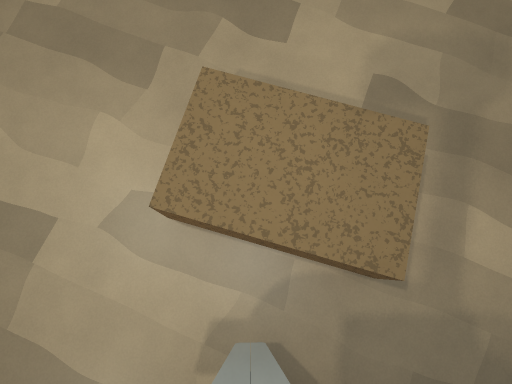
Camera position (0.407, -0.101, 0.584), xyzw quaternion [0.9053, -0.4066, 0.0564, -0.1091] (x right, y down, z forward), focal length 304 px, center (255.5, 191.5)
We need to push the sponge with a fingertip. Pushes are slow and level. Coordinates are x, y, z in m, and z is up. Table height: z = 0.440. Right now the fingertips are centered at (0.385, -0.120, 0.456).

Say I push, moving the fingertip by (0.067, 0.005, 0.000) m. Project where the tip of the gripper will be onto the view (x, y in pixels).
(345, 209)

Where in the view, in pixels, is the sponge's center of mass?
(290, 174)

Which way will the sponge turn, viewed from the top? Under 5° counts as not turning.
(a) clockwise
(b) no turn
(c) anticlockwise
c
